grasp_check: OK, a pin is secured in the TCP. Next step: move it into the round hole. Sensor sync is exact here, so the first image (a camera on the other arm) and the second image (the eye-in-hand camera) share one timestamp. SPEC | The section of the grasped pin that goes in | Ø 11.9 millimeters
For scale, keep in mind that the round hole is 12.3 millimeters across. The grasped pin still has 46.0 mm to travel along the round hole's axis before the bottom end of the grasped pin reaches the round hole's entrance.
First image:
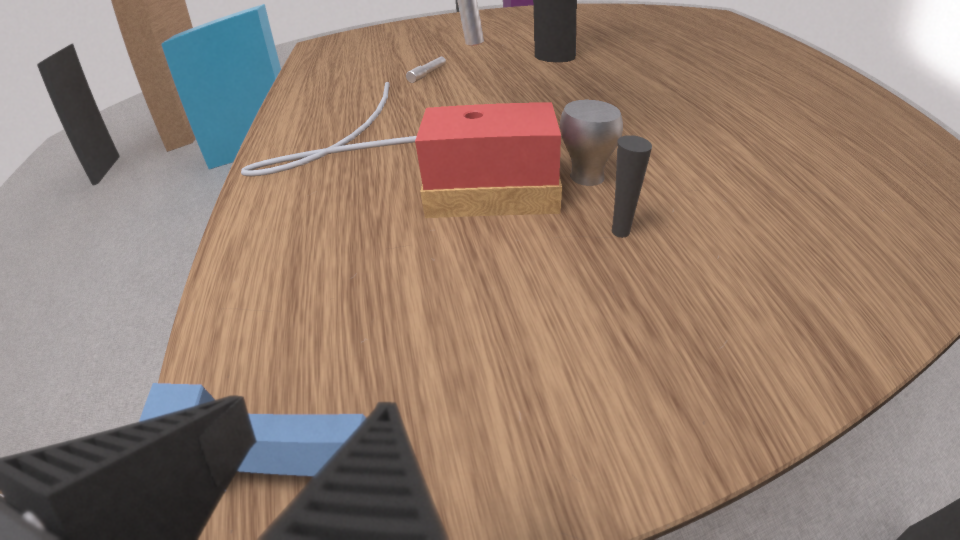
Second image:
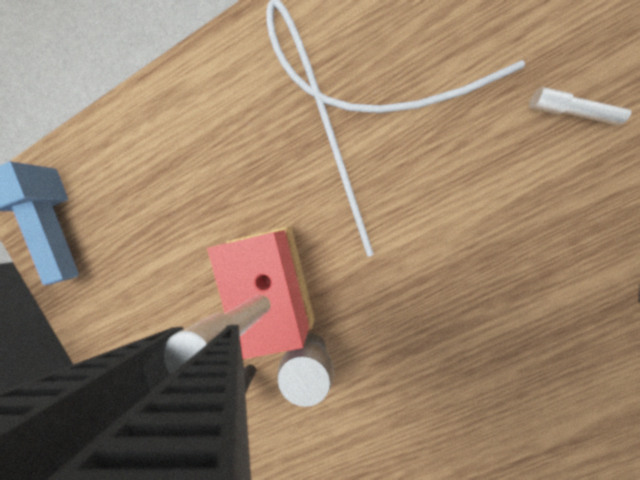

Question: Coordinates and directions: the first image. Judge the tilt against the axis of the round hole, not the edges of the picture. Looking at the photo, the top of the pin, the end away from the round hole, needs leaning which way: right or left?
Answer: right
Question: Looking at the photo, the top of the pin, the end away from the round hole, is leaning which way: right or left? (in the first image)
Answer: left
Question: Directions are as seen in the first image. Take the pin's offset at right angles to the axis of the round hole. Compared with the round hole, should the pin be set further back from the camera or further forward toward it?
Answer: Further forward
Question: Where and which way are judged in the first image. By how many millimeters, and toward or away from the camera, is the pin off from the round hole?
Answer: 13 mm away from the camera.
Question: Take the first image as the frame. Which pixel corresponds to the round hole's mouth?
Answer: (473, 114)
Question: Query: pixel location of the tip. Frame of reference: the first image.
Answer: (475, 43)
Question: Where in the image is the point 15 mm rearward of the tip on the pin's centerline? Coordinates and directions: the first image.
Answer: (471, 22)
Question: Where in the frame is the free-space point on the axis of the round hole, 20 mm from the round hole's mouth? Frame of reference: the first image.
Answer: (471, 86)
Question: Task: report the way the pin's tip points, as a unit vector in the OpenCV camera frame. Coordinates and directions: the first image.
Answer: [0.16, 0.70, 0.70]
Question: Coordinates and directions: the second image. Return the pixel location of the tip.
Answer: (261, 304)
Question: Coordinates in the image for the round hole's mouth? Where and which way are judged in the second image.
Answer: (262, 282)
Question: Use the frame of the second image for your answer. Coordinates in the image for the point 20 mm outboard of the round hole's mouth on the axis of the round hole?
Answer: (253, 290)
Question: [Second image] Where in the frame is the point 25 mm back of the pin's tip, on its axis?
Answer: (242, 317)
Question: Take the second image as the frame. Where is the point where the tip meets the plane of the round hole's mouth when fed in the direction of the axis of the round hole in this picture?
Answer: (280, 284)
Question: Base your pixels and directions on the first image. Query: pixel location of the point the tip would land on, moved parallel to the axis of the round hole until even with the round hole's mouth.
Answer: (479, 106)
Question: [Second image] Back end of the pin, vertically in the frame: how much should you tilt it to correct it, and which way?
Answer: 5°, down
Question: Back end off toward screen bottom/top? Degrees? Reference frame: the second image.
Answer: Toward screen top, 5°
